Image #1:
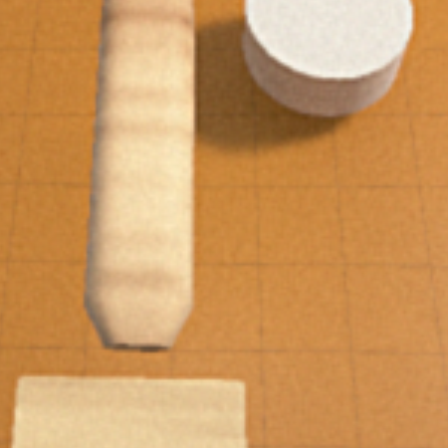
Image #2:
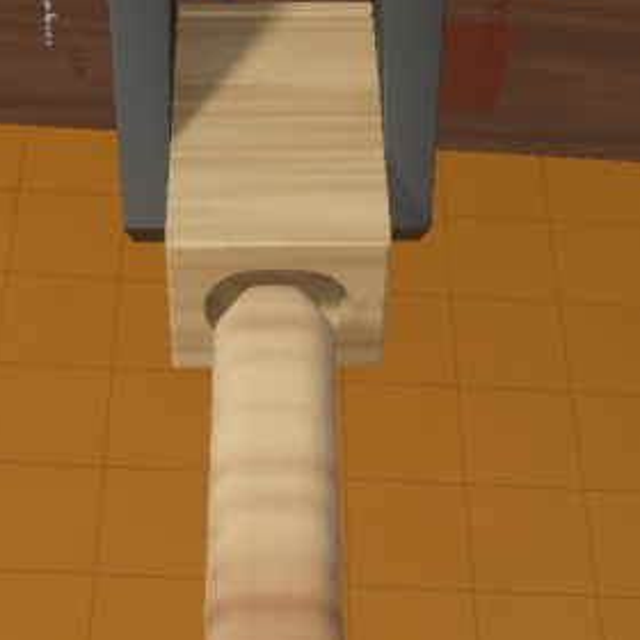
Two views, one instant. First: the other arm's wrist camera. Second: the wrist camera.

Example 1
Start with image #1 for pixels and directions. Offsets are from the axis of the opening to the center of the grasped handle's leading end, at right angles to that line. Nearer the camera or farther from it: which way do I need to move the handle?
Farther from it.

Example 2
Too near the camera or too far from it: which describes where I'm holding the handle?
Too near the camera.
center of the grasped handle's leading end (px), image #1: (136, 348)
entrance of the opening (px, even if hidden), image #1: (131, 387)
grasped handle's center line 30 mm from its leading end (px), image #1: (145, 74)
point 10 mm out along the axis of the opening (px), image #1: (134, 288)
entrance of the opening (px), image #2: (278, 308)
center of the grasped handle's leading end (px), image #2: (274, 301)
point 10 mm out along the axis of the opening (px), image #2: (279, 385)
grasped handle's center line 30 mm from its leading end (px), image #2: (274, 568)
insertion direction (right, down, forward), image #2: [-0.01, -0.71, 0.71]
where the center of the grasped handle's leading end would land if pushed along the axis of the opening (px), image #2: (273, 277)
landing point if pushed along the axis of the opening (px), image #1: (135, 383)
